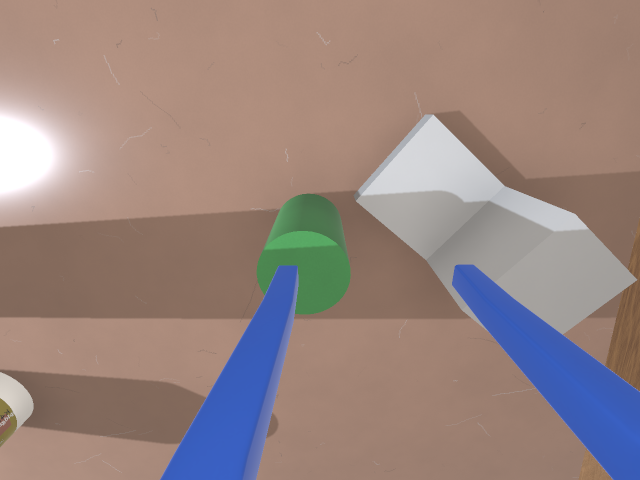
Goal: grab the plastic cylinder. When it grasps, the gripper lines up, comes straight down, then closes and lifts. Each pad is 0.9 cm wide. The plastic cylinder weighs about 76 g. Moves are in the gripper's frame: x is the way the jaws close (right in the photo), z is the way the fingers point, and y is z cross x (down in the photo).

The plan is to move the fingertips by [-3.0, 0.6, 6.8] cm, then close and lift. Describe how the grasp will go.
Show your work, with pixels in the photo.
Open fingertips: [255, 231] and [356, 231]
Their height above the table: 1.0 cm
Way in: clear.
The fingers overlap it by 5.5 cm from their tips.
Width at the pads: 4.0 cm
Once gripped, the pads press on it head-on.
Weight: about 76 g
Center of mass: [306, 245], 0.0 cm horizontally from the middle of where it's gripped
The pads can hold that.
Answer: It's held firmly, and lifts cleanly.
